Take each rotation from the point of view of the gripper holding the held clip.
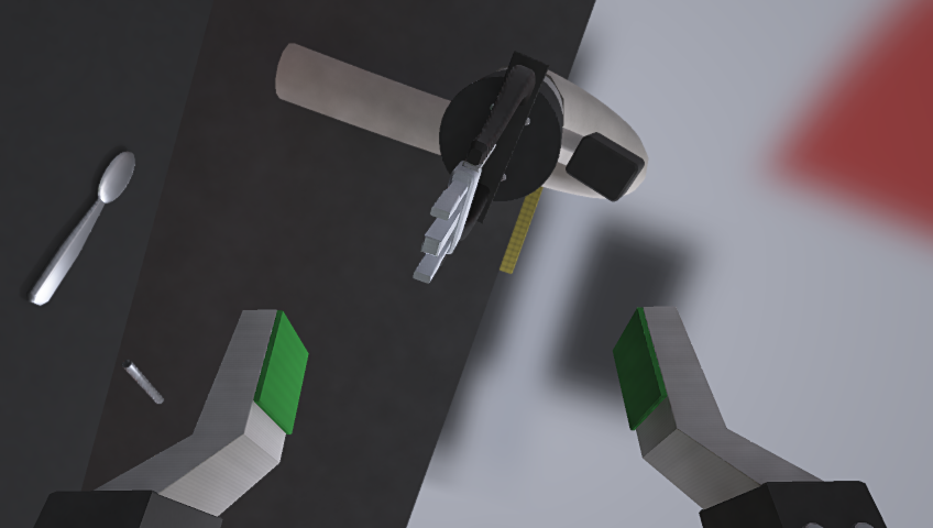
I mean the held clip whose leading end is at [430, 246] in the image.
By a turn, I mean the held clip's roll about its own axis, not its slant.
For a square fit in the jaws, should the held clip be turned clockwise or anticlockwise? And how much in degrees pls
Anticlockwise, 4°
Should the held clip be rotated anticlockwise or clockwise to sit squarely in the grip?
Anticlockwise
